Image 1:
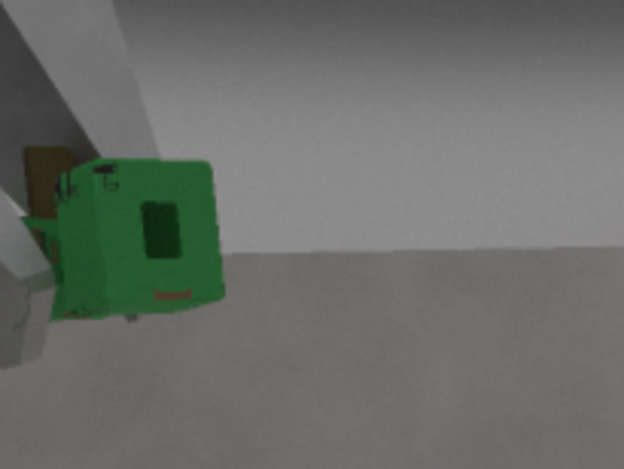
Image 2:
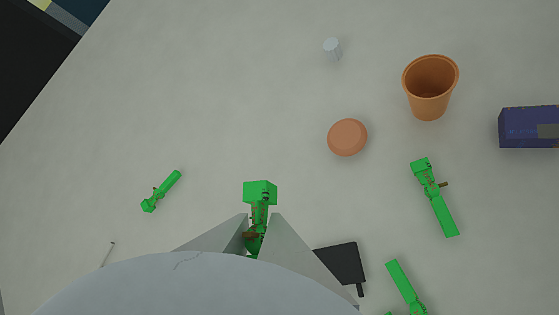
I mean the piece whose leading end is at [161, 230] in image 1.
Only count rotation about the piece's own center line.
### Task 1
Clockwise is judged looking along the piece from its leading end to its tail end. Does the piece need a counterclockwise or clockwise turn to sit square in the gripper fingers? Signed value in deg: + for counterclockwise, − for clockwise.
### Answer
18
